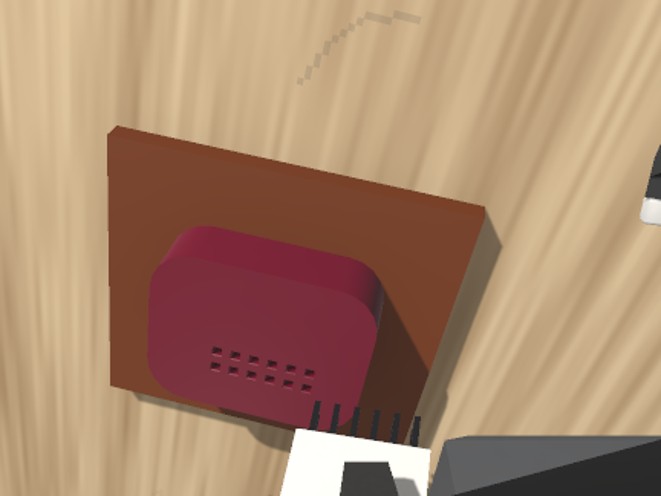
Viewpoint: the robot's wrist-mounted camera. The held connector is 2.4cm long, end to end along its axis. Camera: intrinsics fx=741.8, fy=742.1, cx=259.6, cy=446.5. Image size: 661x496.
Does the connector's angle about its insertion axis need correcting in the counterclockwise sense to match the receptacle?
No.
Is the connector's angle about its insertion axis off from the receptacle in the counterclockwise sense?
Yes.
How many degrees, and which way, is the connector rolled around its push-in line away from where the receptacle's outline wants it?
5.6° counterclockwise.
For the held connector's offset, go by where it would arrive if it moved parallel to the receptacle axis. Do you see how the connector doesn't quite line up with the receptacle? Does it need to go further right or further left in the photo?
It needs to go further left.
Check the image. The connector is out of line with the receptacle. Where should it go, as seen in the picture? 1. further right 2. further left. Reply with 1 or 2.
2
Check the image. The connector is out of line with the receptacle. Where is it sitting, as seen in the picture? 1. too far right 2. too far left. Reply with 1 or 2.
1
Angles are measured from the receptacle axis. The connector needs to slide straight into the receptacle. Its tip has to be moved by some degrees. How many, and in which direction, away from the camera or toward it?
8.6 degrees, away from the camera.
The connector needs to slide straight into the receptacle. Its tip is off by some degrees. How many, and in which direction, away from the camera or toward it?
8.6 degrees, toward the camera.
